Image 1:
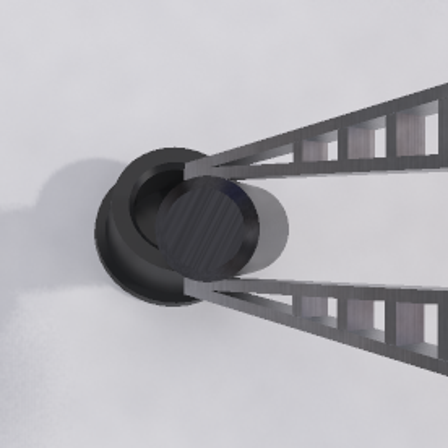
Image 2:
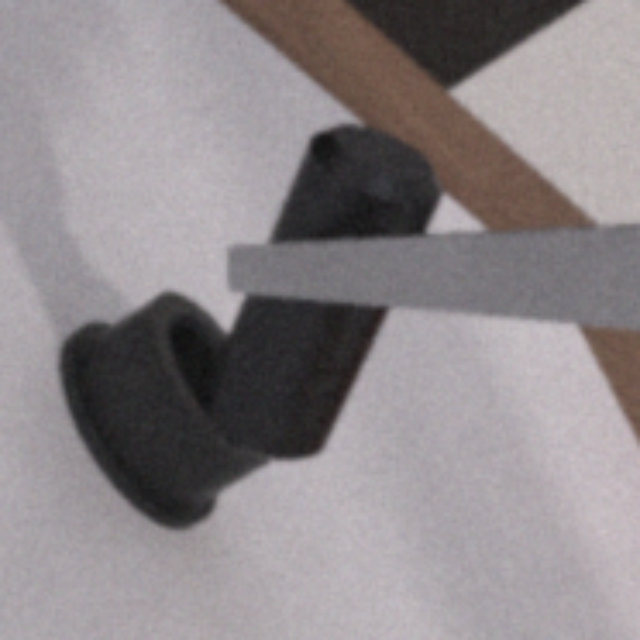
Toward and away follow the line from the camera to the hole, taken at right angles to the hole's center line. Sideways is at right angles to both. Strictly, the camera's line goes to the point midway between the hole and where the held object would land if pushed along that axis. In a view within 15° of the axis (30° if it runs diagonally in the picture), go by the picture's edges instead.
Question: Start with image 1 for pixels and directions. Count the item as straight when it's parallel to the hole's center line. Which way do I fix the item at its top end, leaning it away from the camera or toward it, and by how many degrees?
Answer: Away from the camera, 32°
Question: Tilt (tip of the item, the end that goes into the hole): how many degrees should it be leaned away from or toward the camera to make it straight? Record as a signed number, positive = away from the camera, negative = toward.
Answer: -32°
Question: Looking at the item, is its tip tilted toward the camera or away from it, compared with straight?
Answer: away
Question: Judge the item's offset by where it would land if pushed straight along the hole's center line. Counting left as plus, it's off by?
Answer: -13.1 mm
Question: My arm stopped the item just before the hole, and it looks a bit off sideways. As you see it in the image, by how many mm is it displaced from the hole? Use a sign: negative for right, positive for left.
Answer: -13.1 mm
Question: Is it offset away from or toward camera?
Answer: Toward
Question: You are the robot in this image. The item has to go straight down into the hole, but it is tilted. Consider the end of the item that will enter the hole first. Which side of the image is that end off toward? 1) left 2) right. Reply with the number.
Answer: 2
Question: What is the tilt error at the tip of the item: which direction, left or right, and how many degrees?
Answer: Right, 10°
